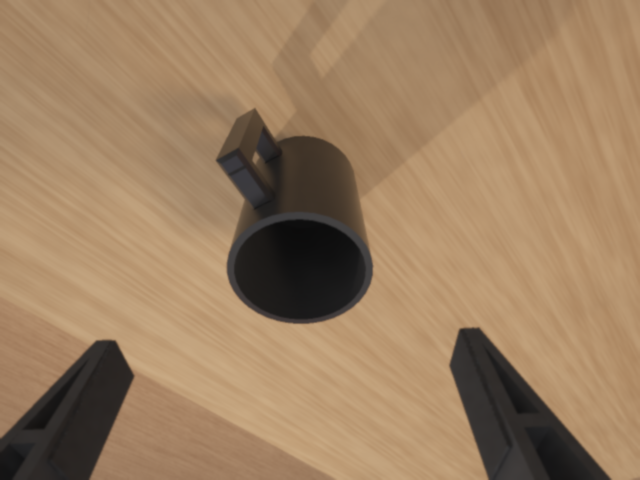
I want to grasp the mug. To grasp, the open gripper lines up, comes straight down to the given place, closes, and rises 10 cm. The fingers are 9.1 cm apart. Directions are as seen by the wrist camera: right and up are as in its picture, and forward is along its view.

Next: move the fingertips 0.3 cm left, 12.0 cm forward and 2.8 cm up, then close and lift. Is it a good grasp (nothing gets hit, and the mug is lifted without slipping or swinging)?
Yes

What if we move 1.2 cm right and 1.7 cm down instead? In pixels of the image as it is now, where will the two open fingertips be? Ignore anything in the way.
(170, 418) and (498, 407)

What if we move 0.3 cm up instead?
(126, 348) and (453, 337)

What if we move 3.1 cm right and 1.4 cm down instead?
(236, 406) and (563, 396)

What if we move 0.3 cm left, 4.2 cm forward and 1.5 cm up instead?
(175, 284) and (407, 276)
